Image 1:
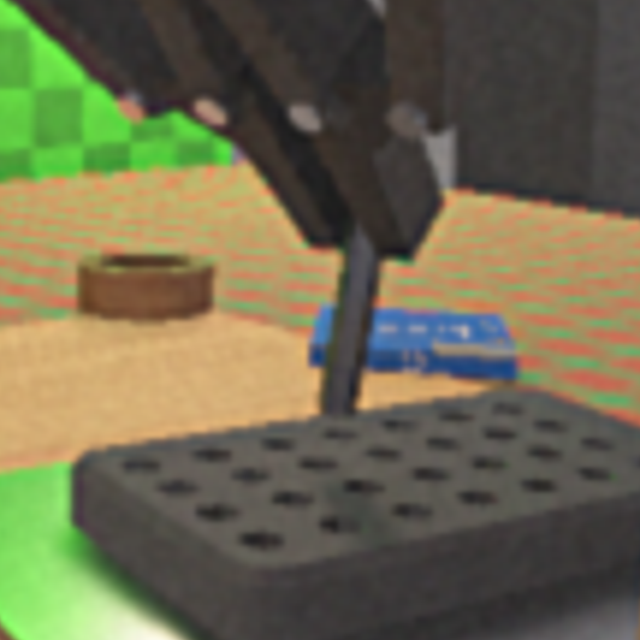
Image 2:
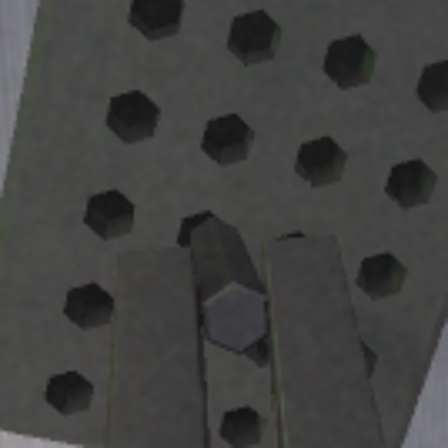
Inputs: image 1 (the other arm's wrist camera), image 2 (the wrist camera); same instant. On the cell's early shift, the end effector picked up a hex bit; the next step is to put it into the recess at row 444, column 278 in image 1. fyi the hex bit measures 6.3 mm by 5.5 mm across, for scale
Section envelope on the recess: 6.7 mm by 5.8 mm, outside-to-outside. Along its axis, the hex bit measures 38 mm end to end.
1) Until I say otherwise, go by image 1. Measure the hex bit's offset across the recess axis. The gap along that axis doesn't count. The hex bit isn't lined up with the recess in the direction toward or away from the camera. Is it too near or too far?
Too near
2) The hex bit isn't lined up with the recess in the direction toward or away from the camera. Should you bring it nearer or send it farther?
Farther
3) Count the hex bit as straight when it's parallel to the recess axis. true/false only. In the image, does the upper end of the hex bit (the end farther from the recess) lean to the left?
false
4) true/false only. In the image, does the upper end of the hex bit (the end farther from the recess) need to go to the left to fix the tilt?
true
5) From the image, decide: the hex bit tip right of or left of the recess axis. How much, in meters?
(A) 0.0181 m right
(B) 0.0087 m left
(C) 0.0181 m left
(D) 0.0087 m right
D
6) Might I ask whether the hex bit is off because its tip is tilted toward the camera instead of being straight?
Yes
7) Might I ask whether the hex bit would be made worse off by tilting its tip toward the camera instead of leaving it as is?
Yes
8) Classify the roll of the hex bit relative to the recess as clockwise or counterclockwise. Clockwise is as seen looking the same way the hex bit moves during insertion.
counterclockwise
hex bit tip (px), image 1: (335, 415)
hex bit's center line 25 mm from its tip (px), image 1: (364, 250)
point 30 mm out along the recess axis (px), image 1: (283, 256)
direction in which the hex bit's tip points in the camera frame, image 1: [-0.14, 0.96, 0.25]
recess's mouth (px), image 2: (110, 214)
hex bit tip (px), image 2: (214, 243)
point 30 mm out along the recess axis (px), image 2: (94, 316)
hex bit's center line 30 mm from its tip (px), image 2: (230, 299)
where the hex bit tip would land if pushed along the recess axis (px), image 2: (212, 221)
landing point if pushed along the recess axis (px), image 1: (333, 463)
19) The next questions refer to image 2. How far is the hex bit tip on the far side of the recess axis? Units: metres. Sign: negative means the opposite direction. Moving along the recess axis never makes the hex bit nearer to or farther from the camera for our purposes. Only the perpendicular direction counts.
0.0003
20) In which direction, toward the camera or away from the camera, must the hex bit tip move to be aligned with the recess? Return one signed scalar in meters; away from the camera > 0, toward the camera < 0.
-0.0003
